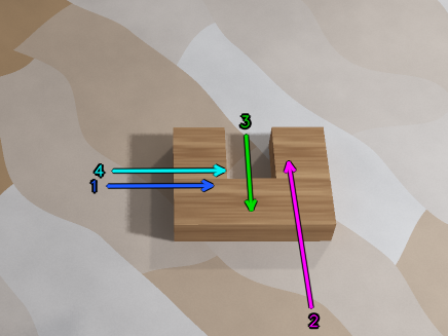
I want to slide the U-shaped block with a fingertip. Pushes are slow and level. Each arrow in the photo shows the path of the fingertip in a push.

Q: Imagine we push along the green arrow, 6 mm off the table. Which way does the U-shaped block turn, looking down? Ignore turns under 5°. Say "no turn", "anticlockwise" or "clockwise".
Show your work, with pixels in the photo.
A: The push goes from [246, 135] to [251, 209].
In the photo, it goes mostly down.
The center of mass is at [250, 187].
The push's line passes through the center of mass.
Pushing down, through the center of mass, slides it with almost no turn.
Answer: no turn
